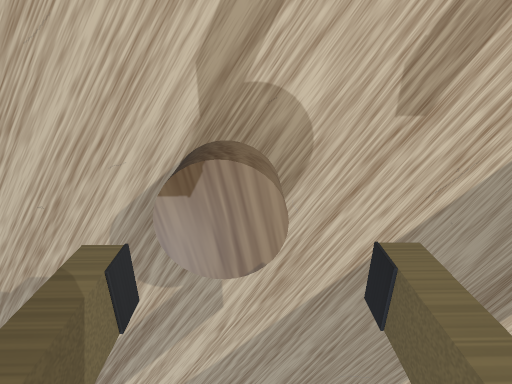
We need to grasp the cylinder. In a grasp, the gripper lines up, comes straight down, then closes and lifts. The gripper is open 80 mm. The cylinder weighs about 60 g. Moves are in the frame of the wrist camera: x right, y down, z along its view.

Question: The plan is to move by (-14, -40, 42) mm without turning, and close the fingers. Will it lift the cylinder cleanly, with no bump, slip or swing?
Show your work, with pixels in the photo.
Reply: Open fingertips: (142, 165) and (306, 164)
Their height above the table: 13 mm
Way in: clear.
The fingers overlap it by 22 mm from their tips.
Width at the pads: 56 mm
Once gripped, the pads press on it about 15° from head-on.
Weight: about 60 g
Center of mass: (224, 207), 21 mm horizontally from the middle of where it's gripped
The pads can hold that.
Answer: Yes.

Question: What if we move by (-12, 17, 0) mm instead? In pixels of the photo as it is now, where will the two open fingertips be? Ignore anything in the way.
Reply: (98, 323) and (332, 320)

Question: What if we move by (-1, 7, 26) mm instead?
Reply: (157, 272) and (343, 270)

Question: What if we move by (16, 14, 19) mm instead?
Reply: (192, 295) and (389, 292)
